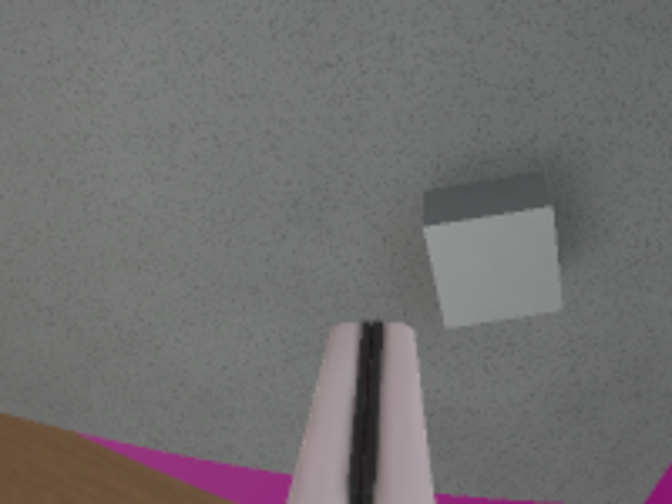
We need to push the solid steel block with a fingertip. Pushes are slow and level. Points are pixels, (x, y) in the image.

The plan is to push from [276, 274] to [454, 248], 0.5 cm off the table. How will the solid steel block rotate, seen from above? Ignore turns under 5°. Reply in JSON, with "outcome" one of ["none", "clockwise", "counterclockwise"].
{"outcome": "none"}
